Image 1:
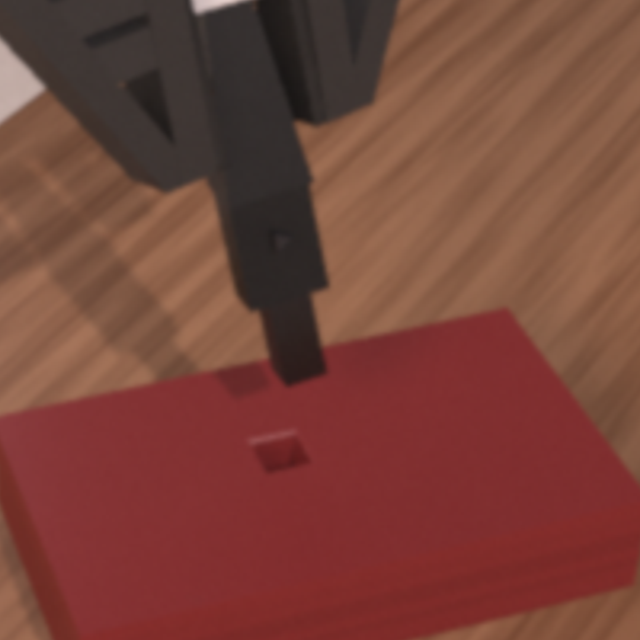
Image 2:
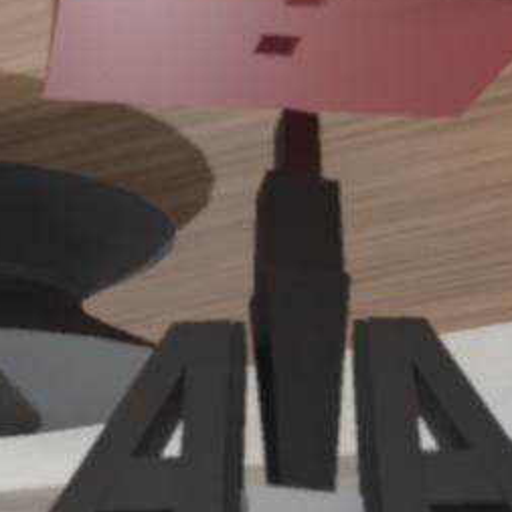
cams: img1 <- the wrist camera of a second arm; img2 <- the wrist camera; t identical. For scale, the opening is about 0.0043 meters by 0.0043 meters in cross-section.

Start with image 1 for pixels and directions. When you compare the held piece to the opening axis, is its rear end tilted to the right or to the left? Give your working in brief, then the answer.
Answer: Tip at [299, 373]
30 mm back along its center line: [232, 51]
If it were straight, that would be at [311, 77]
The difference has a component of 81.6 px to the left
At about 12.45 px/mm, that's 81.6 / 12.45 = 6.6 mm
Its rear end leans asin(6.6 / 30) = 13° that way, so its tip points to the right
Answer: left
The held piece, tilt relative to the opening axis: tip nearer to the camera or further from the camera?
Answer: nearer
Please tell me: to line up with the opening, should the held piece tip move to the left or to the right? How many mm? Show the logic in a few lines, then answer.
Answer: Tip at [299, 373], opening at [281, 451]
Gap along the axis ≈ 8.7 mm
Pushed straight in, it lands at [296, 447]
Its miss has a component of 14.7 px to the right
Scale that way ≈ 11.02 px/mm
Offset = 14.7 / 11.02 = 1.3 mm
Answer: left, 1.3 mm
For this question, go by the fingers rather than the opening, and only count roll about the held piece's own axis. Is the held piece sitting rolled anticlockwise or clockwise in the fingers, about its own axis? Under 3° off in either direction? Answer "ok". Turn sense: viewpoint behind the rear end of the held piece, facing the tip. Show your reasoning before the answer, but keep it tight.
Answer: Across its tip, its midline runs from [278, 380] to [320, 366]
Square in the fingers, that would run from [281, 382] to [317, 364]
So it's rolled about 16° clockwise
Answer: clockwise
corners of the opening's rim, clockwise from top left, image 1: [251, 441], [295, 431], [312, 461], [267, 471]
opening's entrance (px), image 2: [278, 45]
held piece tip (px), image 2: [296, 122]
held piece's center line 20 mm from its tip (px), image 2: [299, 308]
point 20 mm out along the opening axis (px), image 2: [289, 234]
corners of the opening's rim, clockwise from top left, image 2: [263, 34], [302, 37], [291, 55], [254, 53]
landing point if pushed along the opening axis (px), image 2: [291, 46]
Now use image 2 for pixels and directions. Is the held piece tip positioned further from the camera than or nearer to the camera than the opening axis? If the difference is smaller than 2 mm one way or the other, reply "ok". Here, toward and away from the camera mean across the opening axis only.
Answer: ok
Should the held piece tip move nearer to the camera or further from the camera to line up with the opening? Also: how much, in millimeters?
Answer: nearer, 0.4 mm
